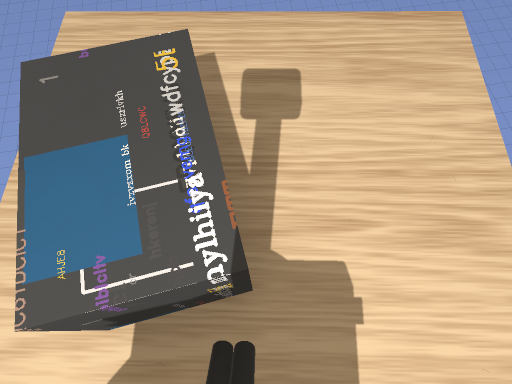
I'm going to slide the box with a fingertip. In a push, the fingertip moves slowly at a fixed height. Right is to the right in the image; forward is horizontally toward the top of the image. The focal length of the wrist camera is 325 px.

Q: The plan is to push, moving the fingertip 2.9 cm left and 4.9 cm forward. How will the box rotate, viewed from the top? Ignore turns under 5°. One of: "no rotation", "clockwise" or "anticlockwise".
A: no rotation
